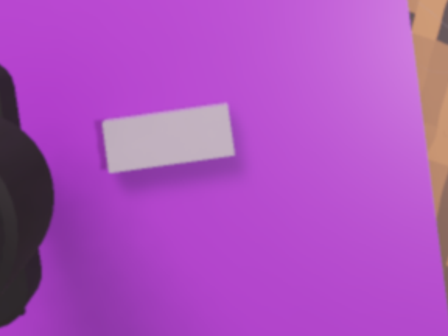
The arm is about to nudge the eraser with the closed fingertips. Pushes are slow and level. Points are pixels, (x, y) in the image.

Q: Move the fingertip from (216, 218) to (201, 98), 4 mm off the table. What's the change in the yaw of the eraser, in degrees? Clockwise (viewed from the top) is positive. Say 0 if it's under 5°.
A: -48

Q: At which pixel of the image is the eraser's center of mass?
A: (169, 137)

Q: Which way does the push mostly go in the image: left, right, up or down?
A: up
